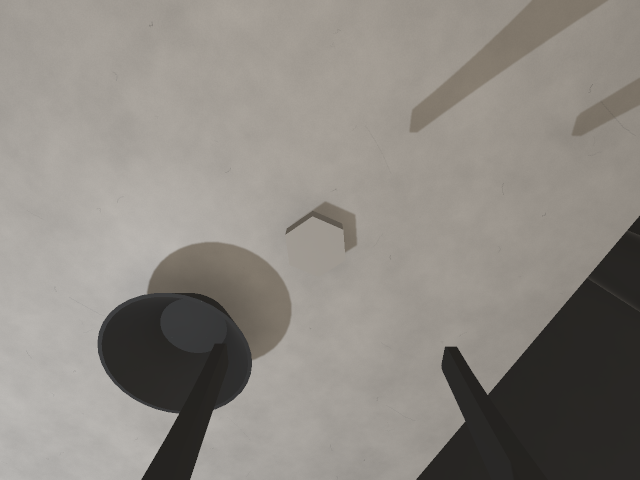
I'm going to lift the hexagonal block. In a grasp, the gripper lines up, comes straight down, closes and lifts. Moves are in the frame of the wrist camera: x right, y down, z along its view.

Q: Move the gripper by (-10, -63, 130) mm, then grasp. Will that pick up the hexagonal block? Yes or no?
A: Yes

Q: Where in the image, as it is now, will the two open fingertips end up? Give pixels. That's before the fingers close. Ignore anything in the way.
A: (258, 226) and (375, 228)

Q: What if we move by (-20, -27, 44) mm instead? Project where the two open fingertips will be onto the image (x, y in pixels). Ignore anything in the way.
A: (215, 281) and (382, 283)

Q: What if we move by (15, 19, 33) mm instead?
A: (271, 366) and (448, 368)
